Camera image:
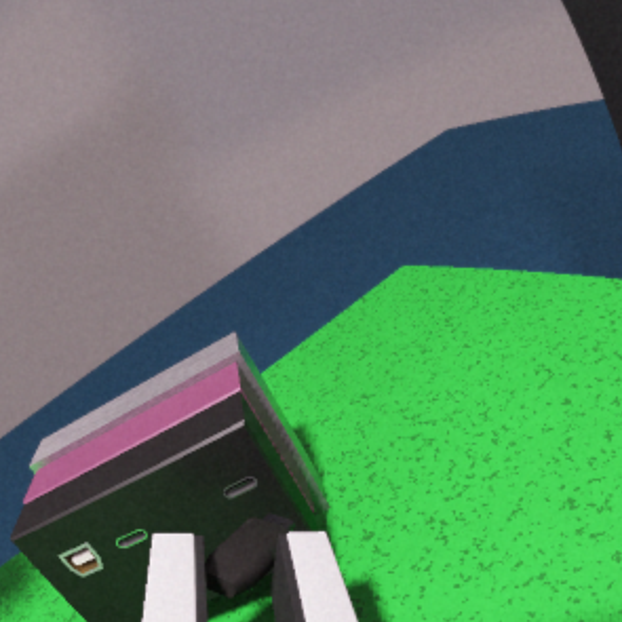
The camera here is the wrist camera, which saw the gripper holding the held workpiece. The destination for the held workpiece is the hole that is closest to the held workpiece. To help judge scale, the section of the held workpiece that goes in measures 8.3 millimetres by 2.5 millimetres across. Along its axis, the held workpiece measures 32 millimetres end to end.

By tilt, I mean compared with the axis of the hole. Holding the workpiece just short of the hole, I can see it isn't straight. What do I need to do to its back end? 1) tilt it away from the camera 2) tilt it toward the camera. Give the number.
1
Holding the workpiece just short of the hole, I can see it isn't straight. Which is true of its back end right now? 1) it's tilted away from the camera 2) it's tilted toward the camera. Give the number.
2
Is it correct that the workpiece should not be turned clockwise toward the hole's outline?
Yes
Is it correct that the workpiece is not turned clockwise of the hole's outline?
No
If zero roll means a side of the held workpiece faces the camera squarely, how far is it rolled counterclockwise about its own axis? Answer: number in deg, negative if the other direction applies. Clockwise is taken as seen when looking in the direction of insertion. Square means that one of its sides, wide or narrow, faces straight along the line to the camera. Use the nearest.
+31
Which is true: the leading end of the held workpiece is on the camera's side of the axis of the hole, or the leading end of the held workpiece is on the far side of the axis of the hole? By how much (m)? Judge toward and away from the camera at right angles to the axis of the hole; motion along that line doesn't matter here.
far side, 0.006 m
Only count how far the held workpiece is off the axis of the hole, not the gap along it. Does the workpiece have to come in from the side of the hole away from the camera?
Yes
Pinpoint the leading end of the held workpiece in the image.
(281, 520)
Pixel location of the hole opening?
(240, 487)
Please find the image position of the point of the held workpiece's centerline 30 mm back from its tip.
(222, 580)
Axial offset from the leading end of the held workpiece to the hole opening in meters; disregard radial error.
0.008 m
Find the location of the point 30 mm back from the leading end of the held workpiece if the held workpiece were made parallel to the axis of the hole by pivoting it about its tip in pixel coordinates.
(295, 602)
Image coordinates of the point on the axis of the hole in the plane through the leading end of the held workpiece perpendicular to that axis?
(242, 506)
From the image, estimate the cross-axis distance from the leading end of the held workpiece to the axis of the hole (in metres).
0.011 m
